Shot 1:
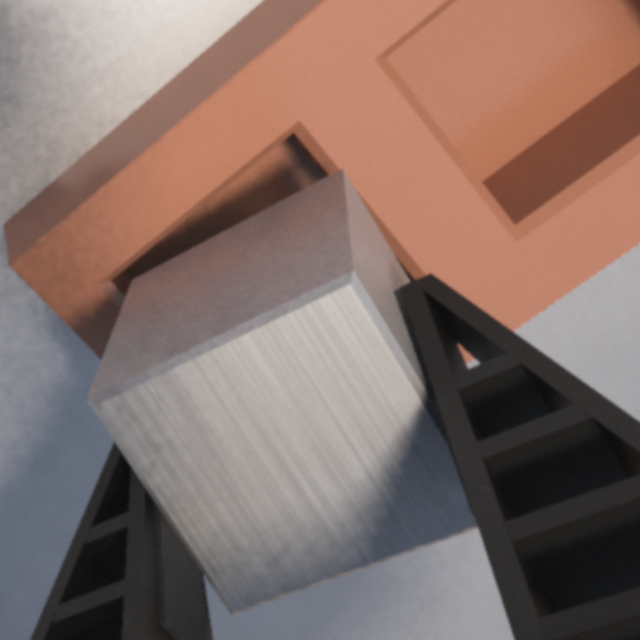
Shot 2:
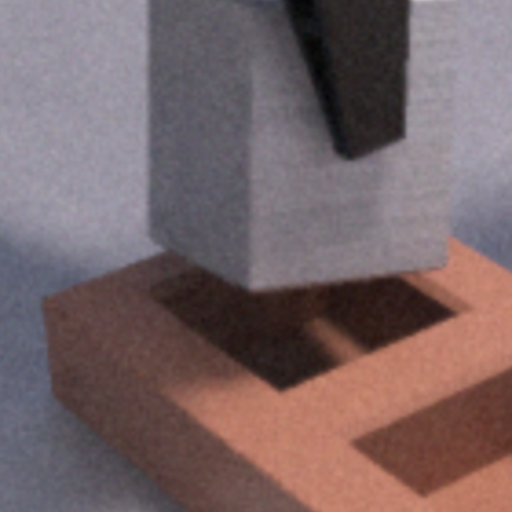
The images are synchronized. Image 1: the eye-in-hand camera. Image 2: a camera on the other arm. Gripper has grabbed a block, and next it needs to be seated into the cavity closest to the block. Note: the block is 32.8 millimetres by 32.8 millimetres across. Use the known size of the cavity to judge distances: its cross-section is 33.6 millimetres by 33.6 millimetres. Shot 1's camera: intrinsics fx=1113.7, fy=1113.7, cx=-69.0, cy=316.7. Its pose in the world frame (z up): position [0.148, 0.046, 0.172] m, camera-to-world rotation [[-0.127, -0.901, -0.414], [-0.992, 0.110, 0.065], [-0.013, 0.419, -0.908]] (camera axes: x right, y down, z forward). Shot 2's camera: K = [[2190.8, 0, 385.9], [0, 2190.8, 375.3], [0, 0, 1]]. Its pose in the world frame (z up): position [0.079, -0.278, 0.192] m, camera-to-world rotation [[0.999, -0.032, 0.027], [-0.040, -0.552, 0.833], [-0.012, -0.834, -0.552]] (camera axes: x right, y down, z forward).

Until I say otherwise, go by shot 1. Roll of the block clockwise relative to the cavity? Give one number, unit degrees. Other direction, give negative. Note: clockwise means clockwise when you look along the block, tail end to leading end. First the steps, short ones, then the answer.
Across its leading end, its midline runs from (196, 364) to (395, 269)
Matched to the cavity, that would run from (203, 374) to (387, 258)
So it's rolled about 7° clockwise
Answer: 7

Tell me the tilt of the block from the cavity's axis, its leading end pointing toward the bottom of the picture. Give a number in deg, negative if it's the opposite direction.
1

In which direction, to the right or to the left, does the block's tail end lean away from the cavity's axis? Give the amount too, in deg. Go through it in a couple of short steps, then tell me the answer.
Leading end at (291, 319)
30 mm back along its center line: (288, 415)
If it were straight, that would be at (362, 424)
The difference has a component of 71.2 px to the left
At about 8.39 px/mm, that's 71.2 / 8.39 = 8.5 mm
Its tail end leans asin(8.5 / 30) = 16° that way, so its leading end points to the right
Answer: left, 16°

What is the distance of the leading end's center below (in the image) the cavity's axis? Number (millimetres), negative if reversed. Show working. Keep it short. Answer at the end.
Leading end at (291, 319), cavity at (270, 290)
Gap along the axis ≈ 7.9 mm
Pushed straight in, it lands at (276, 296)
Its miss has a component of 6.9 px toward the bottom of the picture
Scale that way ≈ 6.18 px/mm
Offset = 6.9 / 6.18 = 1.1 mm
Answer: 1.1

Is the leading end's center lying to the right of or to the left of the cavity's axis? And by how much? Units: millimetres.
right, 1.1 mm

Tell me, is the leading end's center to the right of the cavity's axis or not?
yes
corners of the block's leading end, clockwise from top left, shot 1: (141, 279), (339, 175), (450, 360), (249, 446)
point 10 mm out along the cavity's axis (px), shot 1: (288, 318)
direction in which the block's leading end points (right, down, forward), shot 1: [0.29, -0.38, 0.87]
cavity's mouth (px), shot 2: (305, 299)
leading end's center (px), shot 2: (295, 257)
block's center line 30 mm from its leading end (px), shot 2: (299, 57)
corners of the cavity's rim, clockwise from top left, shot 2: (152, 291), (327, 222), (461, 307), (281, 385)
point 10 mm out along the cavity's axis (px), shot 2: (303, 241)
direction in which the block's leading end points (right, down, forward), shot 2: [-0.03, 0.95, 0.30]
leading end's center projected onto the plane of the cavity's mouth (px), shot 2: (297, 302)
